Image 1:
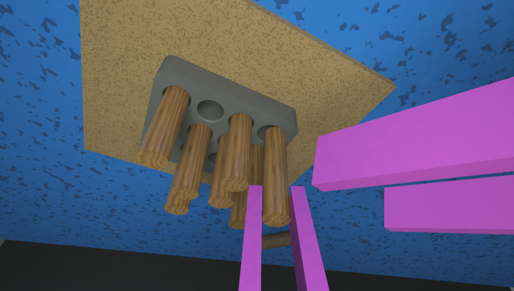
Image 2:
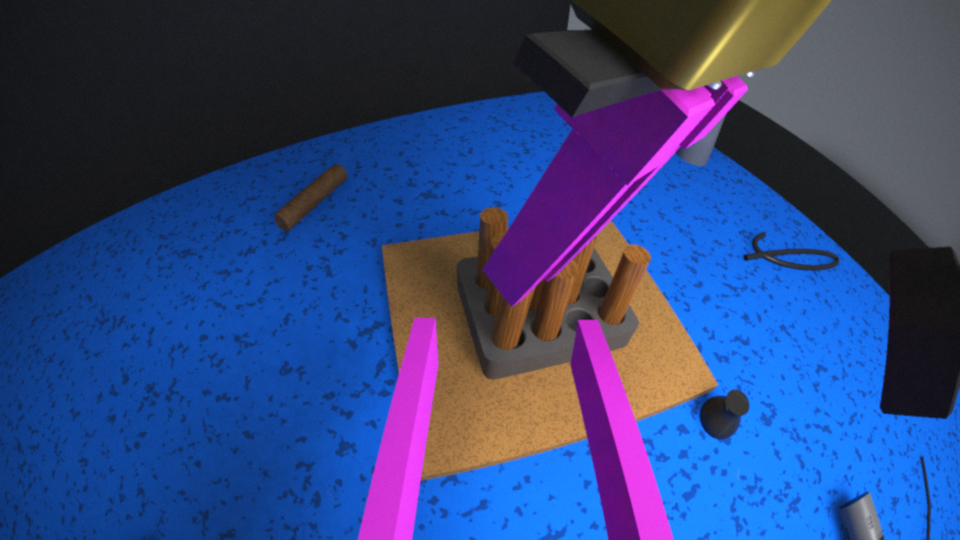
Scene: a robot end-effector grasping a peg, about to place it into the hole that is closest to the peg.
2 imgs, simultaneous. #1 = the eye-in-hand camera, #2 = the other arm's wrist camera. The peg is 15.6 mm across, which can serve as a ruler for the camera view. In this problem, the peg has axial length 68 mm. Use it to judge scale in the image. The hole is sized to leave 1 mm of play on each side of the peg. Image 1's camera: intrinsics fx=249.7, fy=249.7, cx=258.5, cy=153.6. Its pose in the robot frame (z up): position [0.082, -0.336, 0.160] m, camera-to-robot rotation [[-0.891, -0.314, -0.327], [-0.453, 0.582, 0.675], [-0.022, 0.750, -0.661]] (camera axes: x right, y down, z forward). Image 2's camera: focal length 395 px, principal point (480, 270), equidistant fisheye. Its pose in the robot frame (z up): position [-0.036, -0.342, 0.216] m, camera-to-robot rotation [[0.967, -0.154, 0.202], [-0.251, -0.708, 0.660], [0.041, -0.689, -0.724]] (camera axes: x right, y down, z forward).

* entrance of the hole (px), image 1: (269, 134)
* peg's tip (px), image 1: (274, 135)
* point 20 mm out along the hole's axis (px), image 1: (269, 155)
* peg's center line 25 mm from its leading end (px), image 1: (275, 160)
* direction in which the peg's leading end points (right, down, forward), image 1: [0.03, -0.71, 0.70]
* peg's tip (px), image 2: (504, 338)
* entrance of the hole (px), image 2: (509, 335)
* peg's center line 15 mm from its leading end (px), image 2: (508, 323)
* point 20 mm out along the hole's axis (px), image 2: (513, 313)
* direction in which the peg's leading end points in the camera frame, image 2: [-0.08, 0.66, 0.74]
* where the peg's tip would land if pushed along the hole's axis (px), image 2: (504, 338)
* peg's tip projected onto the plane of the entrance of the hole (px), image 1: (274, 134)
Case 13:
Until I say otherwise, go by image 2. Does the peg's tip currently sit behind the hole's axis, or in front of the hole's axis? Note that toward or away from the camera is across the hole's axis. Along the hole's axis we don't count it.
in front
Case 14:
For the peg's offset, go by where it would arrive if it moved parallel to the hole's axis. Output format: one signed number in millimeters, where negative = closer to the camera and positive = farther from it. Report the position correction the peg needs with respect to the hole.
3.1
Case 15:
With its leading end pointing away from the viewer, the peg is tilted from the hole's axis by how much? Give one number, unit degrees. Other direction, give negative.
+1
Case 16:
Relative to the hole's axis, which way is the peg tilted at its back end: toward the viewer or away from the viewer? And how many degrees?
1 degree toward
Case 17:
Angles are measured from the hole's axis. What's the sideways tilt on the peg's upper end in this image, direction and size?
Right, 3°
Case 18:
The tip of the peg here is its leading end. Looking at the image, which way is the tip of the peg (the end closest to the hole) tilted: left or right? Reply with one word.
left
